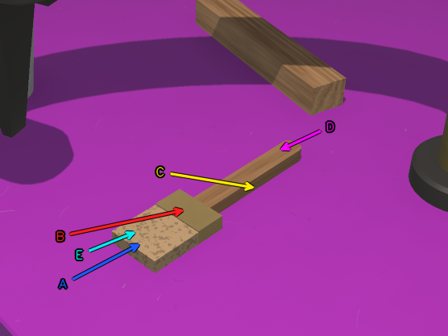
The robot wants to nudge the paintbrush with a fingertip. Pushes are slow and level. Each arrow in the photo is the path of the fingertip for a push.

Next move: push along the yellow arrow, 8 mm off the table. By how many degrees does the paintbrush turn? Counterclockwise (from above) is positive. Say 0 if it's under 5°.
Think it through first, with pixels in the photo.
The push goes from (171, 173) to (252, 187).
In the photo, it goes mostly right.
The center of mass is at (203, 207).
The push's line passes above the center of mass.
Pushing right, above the center of mass, turns it clockwise.
Answer: -17
